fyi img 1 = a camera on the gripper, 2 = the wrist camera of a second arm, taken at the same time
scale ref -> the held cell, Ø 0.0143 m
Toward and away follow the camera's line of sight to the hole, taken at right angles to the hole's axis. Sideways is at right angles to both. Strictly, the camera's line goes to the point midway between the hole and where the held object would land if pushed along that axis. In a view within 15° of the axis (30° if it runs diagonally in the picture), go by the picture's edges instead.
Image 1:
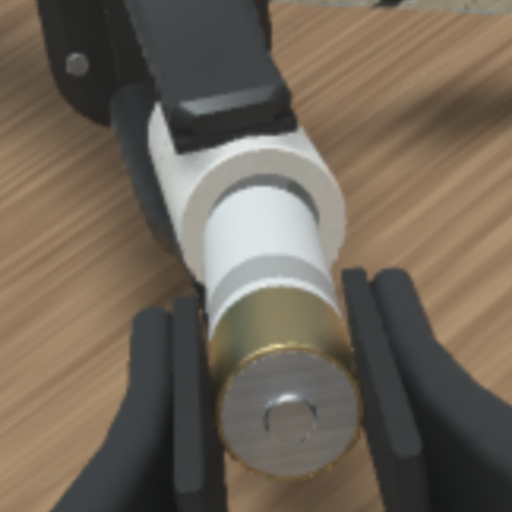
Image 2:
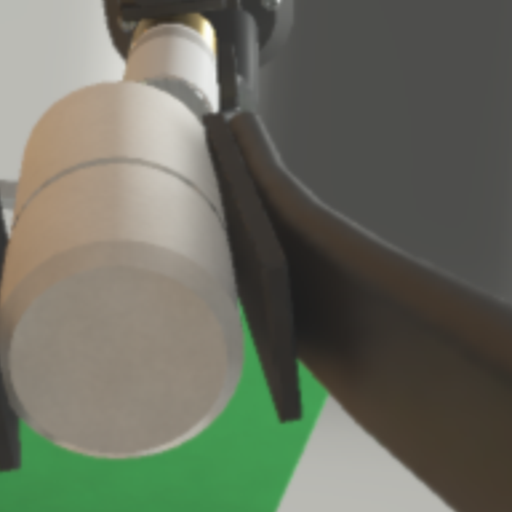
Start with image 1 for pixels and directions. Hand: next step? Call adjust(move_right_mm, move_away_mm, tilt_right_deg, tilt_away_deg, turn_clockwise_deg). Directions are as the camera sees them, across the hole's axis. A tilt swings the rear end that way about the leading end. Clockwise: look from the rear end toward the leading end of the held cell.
adjust(1.0, 6.5, 5, 4, 0)
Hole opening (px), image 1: (263,227)
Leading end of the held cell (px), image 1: (261,241)
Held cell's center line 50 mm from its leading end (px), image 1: (290,415)
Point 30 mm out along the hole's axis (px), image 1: (304,315)
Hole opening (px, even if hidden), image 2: (118,171)
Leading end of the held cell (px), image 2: (165,126)
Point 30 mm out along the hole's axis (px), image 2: (117,88)
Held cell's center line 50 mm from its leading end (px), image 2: (173,46)
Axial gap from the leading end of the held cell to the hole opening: 19.2 mm
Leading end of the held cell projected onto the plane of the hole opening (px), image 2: (170,183)
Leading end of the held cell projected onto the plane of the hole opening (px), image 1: (238,190)
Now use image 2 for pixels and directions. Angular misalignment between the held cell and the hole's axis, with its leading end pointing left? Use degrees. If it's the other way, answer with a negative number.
3
